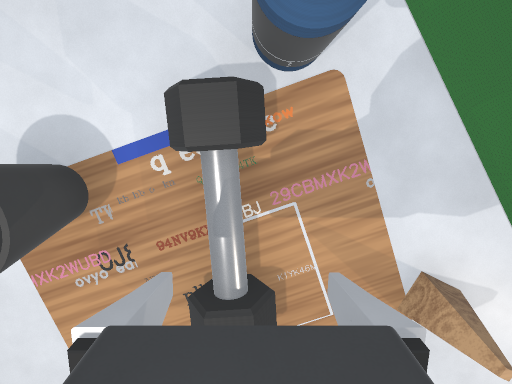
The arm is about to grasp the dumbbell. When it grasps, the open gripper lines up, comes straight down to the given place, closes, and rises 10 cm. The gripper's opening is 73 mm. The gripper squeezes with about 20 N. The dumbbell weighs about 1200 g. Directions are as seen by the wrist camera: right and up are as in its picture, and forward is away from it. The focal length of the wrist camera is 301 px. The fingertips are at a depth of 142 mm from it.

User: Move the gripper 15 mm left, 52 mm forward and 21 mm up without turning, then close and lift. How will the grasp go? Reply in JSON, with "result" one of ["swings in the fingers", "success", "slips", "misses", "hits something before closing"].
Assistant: {"result": "slips"}
